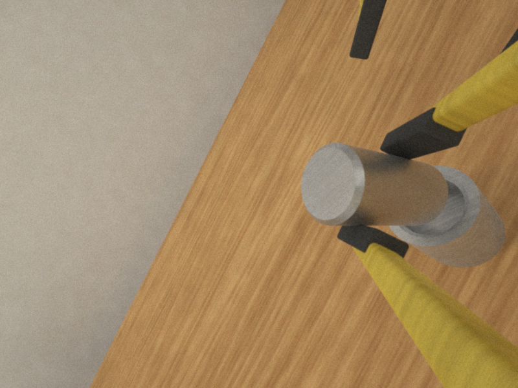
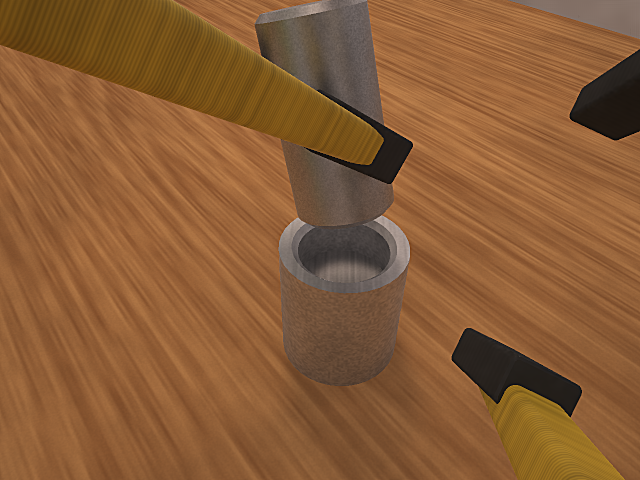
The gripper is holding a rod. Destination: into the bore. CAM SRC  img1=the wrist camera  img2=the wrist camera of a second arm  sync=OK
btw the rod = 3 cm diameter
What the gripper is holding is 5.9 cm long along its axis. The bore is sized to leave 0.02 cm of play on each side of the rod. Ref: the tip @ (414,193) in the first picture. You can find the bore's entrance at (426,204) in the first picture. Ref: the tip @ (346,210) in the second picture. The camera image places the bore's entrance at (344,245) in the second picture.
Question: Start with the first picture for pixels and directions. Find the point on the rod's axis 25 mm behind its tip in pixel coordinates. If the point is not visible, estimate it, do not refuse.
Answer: (382,190)

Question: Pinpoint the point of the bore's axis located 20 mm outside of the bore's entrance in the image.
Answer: (409,189)

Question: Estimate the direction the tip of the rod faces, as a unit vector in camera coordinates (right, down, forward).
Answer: [0.85, 0.06, 0.53]

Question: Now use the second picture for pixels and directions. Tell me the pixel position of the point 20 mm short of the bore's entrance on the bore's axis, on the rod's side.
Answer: (347,195)

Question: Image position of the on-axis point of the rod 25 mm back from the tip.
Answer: (332,131)

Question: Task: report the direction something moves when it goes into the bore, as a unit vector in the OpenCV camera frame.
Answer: [-0.01, 0.76, 0.65]

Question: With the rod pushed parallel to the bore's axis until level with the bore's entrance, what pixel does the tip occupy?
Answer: (344,245)

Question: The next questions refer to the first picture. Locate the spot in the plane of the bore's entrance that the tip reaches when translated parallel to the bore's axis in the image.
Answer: (426,204)

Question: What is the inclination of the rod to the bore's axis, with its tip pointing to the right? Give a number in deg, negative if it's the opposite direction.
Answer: 12

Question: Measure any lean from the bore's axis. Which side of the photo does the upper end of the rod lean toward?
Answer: The left.

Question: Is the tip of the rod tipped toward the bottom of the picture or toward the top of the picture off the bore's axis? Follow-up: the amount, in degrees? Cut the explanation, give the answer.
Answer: 14° up

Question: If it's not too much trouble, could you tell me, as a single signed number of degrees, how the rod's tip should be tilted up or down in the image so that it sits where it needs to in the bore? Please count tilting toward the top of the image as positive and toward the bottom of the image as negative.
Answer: -14°

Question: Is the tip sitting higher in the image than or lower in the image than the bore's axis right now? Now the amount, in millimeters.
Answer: 0.0 mm
